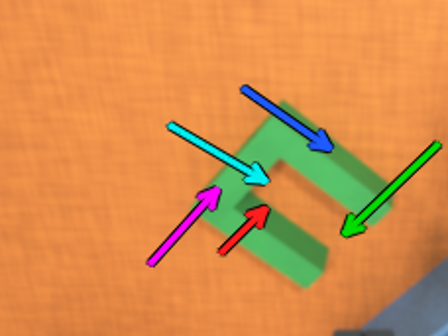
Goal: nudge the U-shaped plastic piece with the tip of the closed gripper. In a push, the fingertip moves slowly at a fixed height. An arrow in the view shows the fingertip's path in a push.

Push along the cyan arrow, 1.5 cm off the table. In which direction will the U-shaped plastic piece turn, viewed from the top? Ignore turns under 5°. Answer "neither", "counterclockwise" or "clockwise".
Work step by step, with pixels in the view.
The push goes from (170, 125) to (264, 180).
In the view, it goes mostly right.
The center of mass is at (285, 190). Projected to the push's height, it's at (284, 194).
The push's line passes through the center of mass.
Pushing right, through the center of mass, slides it with almost no turn.
Answer: neither
